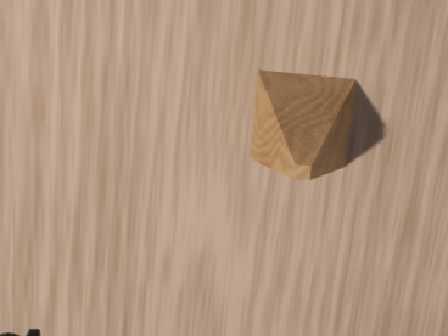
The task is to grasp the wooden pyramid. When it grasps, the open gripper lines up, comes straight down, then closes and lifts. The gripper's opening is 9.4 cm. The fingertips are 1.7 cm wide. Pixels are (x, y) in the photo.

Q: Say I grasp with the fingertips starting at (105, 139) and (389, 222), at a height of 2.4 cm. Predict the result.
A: A finger catches its edge, and pushes it aside.
